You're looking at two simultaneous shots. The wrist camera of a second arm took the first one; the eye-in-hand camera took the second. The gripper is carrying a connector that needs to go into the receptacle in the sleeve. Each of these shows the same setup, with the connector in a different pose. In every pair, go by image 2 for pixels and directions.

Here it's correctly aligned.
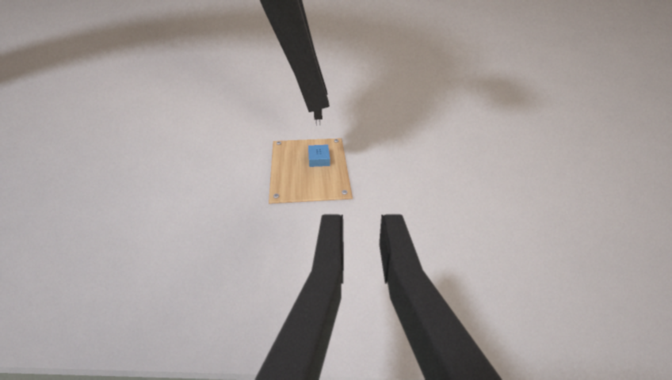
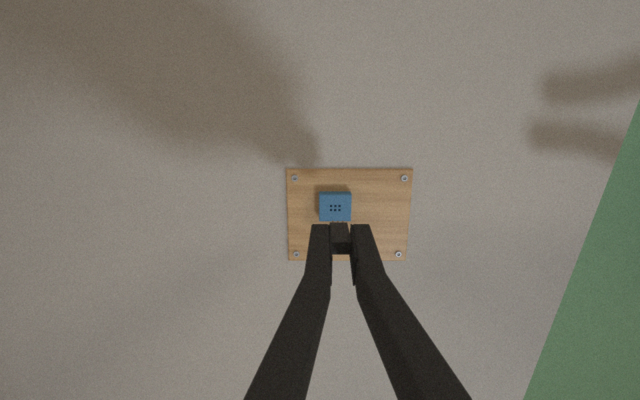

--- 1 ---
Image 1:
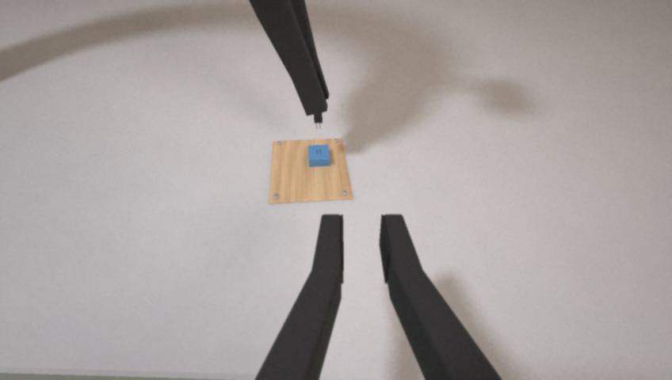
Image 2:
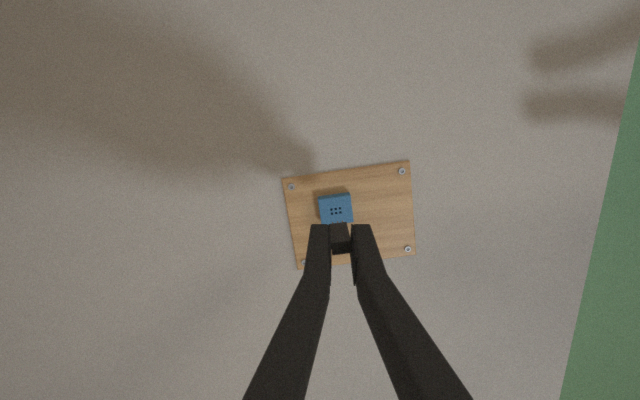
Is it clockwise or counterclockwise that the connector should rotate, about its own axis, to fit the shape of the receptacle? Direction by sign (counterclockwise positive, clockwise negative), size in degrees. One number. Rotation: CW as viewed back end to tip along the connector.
0
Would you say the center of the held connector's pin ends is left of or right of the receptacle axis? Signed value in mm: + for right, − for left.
-0.1
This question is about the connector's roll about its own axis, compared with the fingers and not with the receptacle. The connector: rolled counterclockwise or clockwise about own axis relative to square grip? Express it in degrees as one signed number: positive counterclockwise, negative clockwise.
8
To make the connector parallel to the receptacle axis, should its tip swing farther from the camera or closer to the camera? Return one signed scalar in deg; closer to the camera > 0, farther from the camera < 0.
0
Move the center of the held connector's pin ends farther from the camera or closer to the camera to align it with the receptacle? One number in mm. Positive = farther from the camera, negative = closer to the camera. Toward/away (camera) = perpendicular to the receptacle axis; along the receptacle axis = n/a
0.0
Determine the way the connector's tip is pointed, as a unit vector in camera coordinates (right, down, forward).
[0.00, -0.26, 0.97]
